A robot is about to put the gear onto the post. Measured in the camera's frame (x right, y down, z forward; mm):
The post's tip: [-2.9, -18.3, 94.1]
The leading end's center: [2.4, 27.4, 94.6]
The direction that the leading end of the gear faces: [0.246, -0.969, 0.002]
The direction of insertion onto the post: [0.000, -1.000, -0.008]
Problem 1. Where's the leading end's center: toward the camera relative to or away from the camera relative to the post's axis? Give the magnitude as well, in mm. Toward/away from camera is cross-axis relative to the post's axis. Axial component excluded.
Away, 0.2 mm
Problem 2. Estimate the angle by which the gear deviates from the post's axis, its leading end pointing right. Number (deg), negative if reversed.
14
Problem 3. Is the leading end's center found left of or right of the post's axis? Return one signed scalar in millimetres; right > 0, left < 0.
5.4
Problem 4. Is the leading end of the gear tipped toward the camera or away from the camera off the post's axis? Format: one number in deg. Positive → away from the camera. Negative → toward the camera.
1
